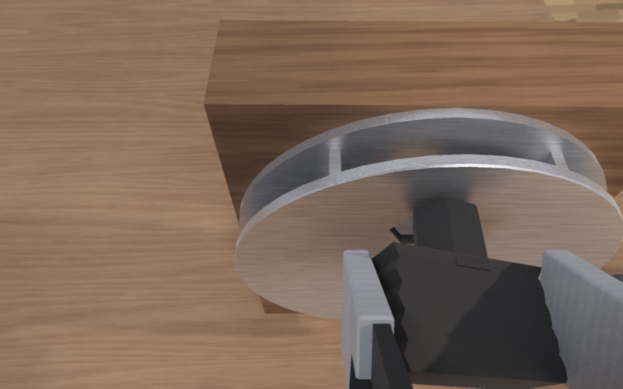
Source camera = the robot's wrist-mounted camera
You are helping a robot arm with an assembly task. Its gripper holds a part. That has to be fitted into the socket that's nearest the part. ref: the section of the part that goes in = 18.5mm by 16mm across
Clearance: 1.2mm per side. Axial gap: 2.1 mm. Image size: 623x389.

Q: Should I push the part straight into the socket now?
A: No. Roll the part 20.2° counterclockwise, as seen from its back end. Shift the part 5.5 mm left and 11.8 mm to the far side. Then push it straight in.

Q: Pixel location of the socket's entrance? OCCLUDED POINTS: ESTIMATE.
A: (424, 229)

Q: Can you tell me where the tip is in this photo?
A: (442, 214)

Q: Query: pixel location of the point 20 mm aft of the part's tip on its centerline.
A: (454, 286)

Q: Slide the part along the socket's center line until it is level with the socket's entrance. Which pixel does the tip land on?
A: (441, 207)

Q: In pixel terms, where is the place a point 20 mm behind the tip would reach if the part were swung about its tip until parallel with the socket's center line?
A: (455, 285)
